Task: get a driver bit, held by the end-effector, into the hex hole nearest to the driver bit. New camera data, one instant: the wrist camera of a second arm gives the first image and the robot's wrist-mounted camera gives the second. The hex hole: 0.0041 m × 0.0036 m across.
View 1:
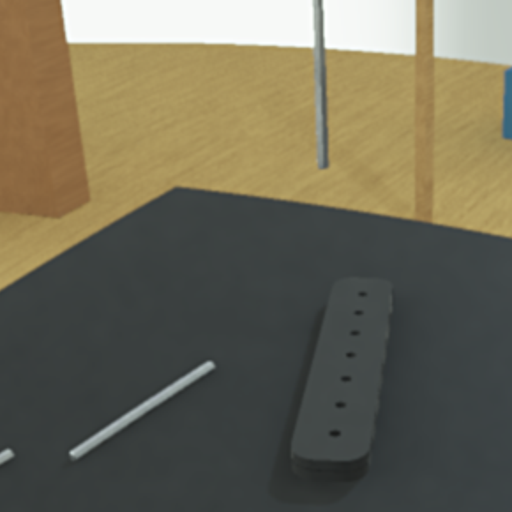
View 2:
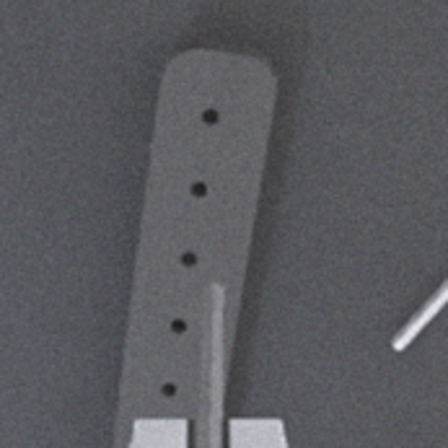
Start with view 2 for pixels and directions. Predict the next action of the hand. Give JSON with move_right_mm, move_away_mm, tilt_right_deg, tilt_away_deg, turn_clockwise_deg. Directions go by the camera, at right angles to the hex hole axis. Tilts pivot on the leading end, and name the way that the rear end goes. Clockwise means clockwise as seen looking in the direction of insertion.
{"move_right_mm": -0.8, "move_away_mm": 0.5, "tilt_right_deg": 1, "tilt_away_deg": 1, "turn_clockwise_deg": 8}
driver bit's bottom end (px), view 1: (323, 167)
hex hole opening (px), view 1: (335, 433)
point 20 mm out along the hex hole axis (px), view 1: (333, 377)
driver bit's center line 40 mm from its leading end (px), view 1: (318, 20)
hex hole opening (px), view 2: (210, 117)
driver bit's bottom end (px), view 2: (213, 291)
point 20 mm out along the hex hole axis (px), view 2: (210, 149)
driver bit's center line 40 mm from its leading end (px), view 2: (210, 424)
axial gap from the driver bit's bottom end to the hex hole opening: 85 mm
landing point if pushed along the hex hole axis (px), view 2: (214, 114)
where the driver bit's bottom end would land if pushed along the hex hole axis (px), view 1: (332, 434)

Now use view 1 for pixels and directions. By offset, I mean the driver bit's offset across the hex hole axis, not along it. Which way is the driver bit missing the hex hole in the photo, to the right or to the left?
It's missing it to the left.
